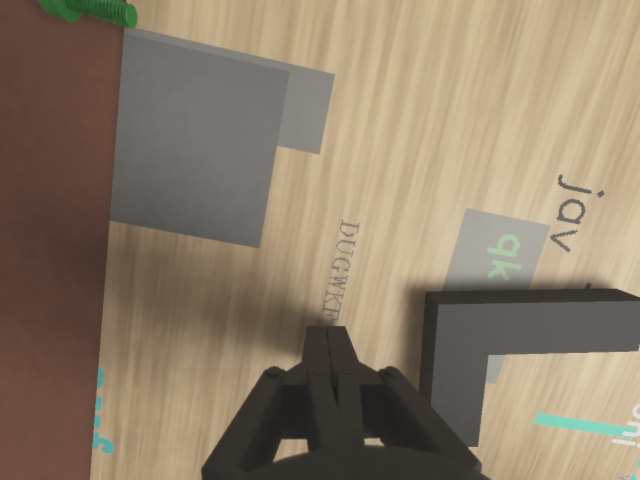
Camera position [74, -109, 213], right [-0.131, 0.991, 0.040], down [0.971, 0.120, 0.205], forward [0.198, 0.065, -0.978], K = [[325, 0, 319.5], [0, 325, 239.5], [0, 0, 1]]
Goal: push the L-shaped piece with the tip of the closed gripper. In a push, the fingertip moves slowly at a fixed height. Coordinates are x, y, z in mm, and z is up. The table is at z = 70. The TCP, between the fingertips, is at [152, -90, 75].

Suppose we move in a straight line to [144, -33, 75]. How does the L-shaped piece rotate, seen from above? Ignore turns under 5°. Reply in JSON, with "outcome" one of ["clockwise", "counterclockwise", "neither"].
{"outcome": "neither"}

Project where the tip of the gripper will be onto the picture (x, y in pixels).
[448, 343]

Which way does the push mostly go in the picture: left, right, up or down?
right

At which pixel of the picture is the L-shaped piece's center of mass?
[501, 345]

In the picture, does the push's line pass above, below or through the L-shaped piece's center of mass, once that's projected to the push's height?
Through it
